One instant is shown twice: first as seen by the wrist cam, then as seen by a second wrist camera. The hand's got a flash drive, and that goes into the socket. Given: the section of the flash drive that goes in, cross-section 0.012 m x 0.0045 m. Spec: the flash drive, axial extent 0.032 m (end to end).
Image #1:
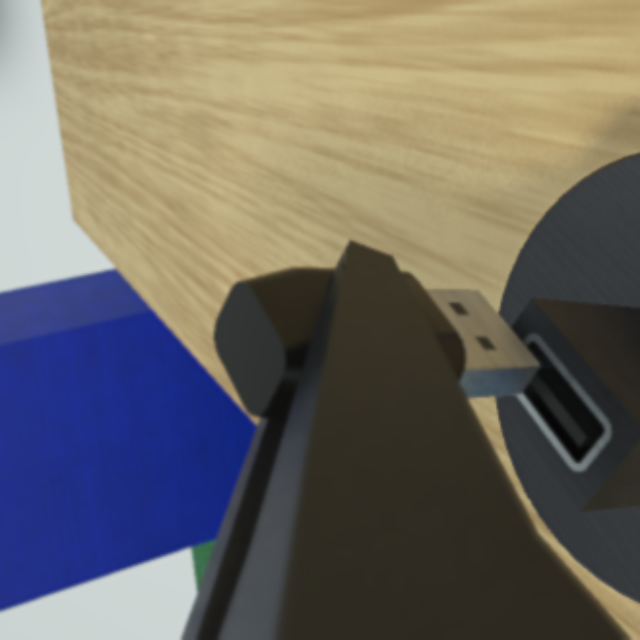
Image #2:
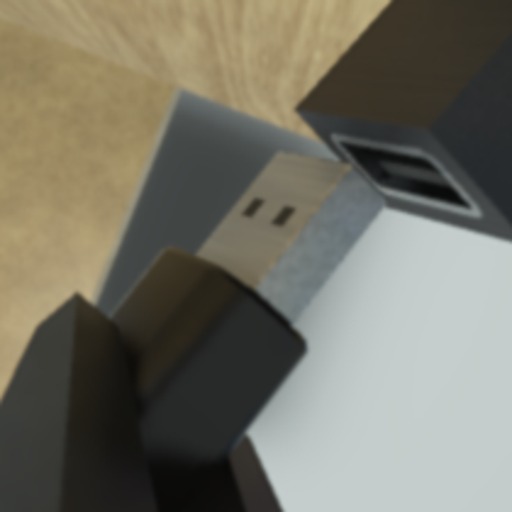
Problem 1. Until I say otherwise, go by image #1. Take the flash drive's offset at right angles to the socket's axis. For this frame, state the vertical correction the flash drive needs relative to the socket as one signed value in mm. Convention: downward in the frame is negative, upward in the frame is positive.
-6.0 mm
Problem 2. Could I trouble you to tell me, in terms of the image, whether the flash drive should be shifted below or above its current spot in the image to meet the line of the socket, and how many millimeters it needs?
Below, 6.0 mm
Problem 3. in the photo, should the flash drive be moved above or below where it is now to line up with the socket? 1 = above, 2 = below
2
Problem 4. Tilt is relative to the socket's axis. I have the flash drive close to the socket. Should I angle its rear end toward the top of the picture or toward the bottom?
Top
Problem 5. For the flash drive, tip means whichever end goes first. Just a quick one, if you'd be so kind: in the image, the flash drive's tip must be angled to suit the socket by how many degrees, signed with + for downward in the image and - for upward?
+3°
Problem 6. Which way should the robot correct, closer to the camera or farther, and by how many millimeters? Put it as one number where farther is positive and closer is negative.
-6.3 mm
